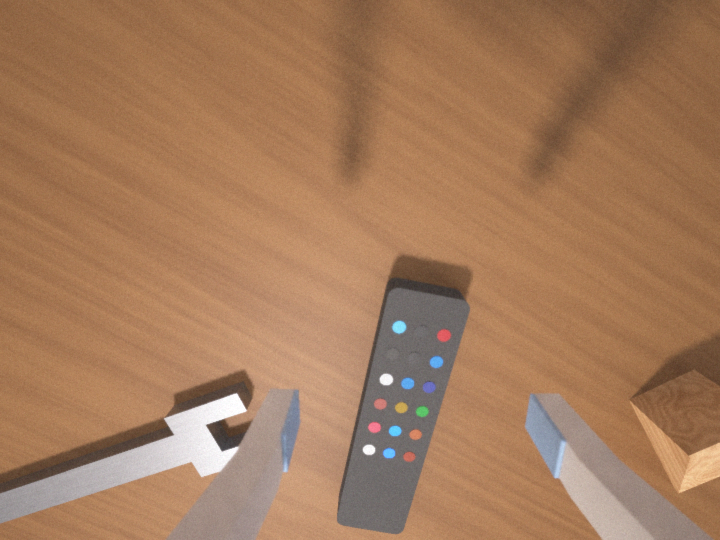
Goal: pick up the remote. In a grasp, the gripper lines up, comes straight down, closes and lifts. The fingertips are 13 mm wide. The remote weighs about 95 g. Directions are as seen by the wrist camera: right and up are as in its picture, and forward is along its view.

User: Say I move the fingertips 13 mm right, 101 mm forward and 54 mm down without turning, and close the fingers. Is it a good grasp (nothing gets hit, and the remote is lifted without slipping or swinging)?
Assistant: Yes

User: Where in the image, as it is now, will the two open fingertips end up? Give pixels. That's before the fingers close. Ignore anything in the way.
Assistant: (348, 435) and (473, 437)
